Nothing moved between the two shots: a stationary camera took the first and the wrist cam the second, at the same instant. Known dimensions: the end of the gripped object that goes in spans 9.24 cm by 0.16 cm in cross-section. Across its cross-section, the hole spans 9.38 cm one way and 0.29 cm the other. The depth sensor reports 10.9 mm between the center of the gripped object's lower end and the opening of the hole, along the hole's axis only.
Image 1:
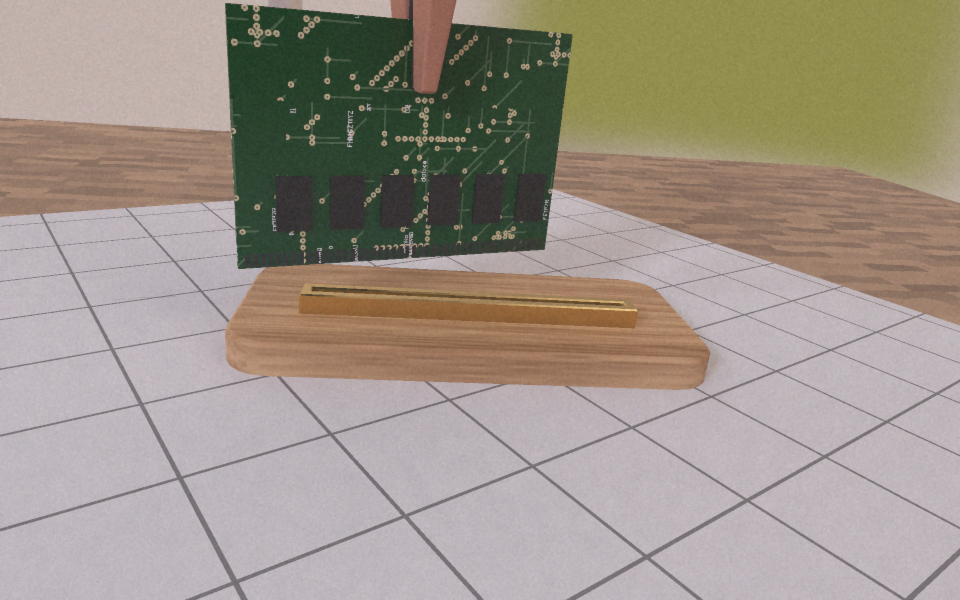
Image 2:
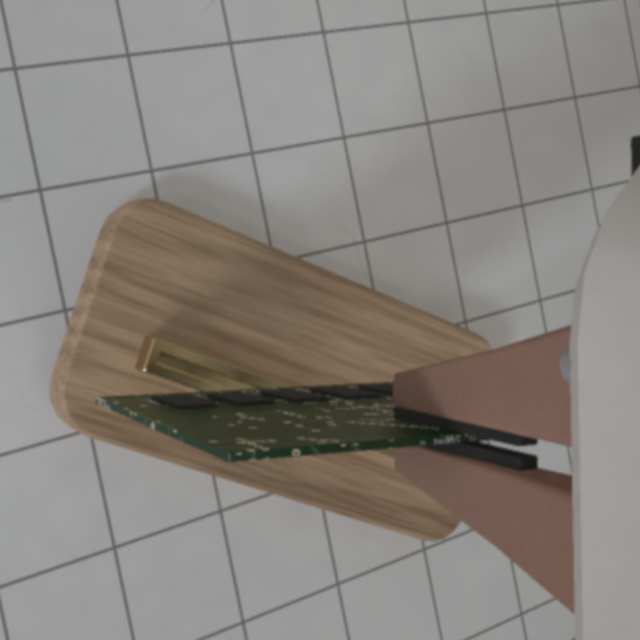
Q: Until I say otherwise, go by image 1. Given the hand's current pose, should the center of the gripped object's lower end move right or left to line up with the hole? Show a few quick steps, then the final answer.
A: Leading end at (405, 257), hole at (472, 296)
Gap along the axis ≈ 10.9 mm
Pushed straight in, it lands at (403, 292)
Its miss has a component of 68.9 px left
Scale that way ≈ 3.38 px/mm
Offset = 68.9 / 3.38 = 20.4 mm
Answer: right
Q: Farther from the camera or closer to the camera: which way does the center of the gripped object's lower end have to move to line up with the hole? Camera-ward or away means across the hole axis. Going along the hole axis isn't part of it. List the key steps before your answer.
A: Image 1: leading end at (405, 257), hole at (472, 296)
Image 2: leading end at (267, 391), hole at (307, 409)
Let g be the gap along the axis, d the offset away from image 1's camera, and s the offset to the right in image 1
s ≈ -20.4 mm
In image 1 it looks 9.4 mm out along the axis: 0.93 g + 0.36 d + 0.02 s = 9.4
In image 2 it looks -2.4 mm across the axis (down is positive): -0.99 d + 0.16 s = -2.4
Solving: g = 10.9 mm, d = -0.9 mm
Answer: farther
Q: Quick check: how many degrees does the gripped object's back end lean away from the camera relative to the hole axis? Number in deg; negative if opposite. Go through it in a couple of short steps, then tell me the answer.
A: If it were straight, the gripped object would be seen about 72° from end-on
It's seen about 71° from end-on
Its back end leans 72 - 71 = 1° closer to the camera, so its leading end points farther from the camera
Answer: -1
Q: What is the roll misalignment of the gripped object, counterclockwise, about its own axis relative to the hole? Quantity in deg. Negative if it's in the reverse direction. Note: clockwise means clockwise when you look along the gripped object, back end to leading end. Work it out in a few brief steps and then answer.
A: Across its leading end, its midline runs from (246, 267) to (537, 249)
Matched to the hole, that would run from (249, 249) to (553, 265)
So it's rolled about 20° counterclockwise
Answer: 20
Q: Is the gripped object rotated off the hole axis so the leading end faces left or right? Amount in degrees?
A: 0°
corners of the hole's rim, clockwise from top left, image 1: (316, 287), (619, 301), (622, 305), (315, 290)
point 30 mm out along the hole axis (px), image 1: (481, 197)
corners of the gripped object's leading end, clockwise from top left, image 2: (104, 396), (408, 380), (408, 386), (104, 403)
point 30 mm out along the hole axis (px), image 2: (381, 427)
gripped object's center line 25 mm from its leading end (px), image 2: (328, 405)
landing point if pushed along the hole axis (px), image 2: (245, 386)
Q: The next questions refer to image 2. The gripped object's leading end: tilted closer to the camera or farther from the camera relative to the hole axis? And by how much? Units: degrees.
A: 0°
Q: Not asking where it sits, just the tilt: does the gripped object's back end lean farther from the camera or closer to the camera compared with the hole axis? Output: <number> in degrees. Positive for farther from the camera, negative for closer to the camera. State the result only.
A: 0
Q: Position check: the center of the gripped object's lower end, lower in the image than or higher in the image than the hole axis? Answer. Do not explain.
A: higher
